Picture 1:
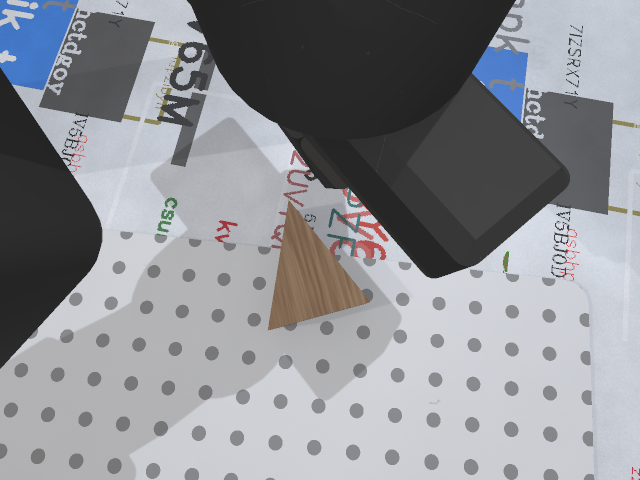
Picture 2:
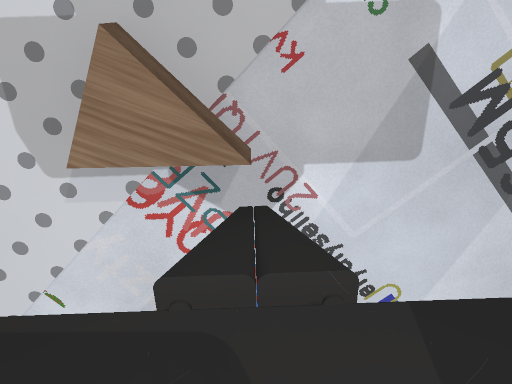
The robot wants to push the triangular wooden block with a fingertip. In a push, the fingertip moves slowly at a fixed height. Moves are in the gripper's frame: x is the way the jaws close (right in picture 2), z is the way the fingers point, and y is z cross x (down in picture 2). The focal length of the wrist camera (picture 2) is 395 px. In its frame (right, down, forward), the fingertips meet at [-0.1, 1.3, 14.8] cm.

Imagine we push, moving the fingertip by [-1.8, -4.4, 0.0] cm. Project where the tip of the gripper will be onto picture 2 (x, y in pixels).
[194, 110]

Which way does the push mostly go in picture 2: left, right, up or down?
up

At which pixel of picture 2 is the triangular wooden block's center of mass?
[147, 117]

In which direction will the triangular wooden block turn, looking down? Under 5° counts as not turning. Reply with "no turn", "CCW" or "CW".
CCW
